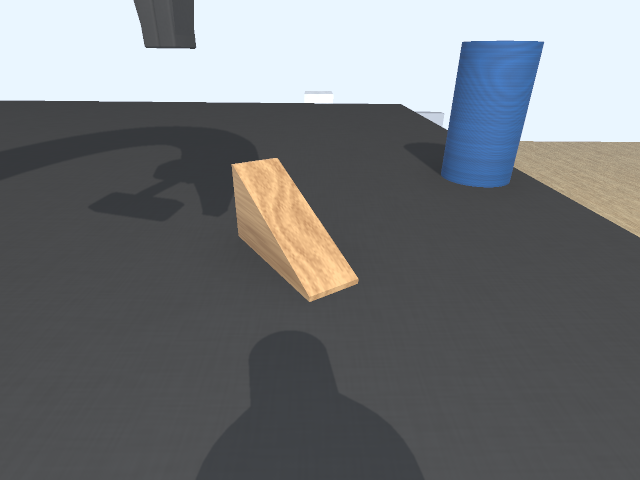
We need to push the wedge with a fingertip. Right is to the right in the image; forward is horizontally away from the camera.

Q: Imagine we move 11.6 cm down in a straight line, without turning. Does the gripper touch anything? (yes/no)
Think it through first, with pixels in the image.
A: Path of the gripper's tip: [171, 48] to [209, 304]
Height above the table: 10.8 cm to -0.8 cm
After 10.9 cm, a finger hits the table at [204, 283].
Answer: yes
